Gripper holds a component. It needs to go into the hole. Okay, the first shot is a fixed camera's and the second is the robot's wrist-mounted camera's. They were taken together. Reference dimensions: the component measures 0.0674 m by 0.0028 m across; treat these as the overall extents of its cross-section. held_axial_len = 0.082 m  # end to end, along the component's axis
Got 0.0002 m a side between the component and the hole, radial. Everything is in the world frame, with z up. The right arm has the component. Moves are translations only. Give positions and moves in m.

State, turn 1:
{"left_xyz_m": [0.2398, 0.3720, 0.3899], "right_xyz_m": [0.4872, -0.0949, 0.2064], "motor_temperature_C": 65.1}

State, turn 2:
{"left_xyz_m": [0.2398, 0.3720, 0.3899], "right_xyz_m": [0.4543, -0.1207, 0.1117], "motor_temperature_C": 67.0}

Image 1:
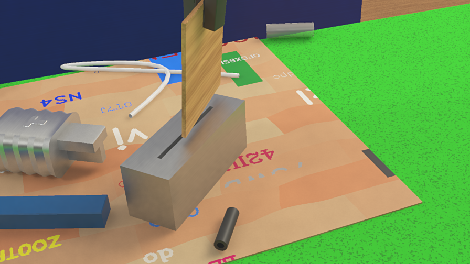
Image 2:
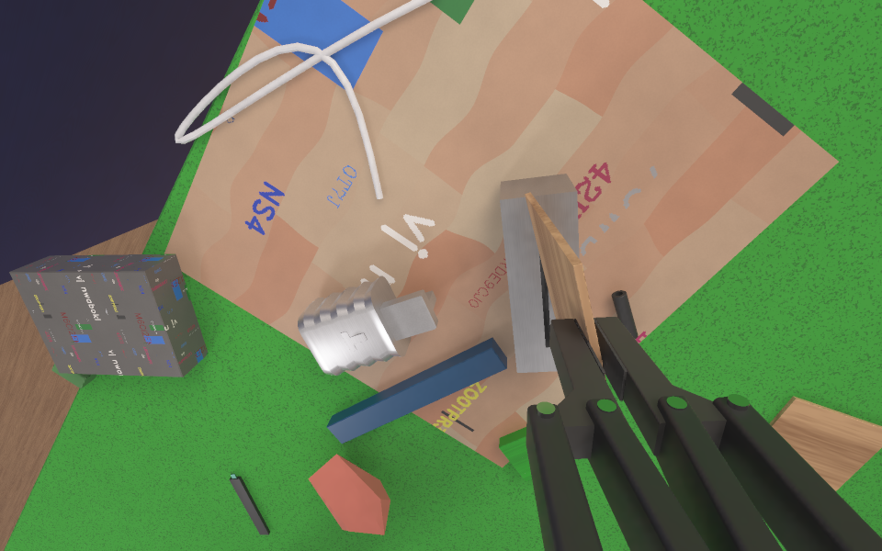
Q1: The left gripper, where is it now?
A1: [0.2398, 0.3720, 0.3899]
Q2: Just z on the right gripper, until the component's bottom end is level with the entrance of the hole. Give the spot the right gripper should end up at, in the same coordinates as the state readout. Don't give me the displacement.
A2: [0.4543, -0.1207, 0.1066]
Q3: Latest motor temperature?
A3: 67.0 C
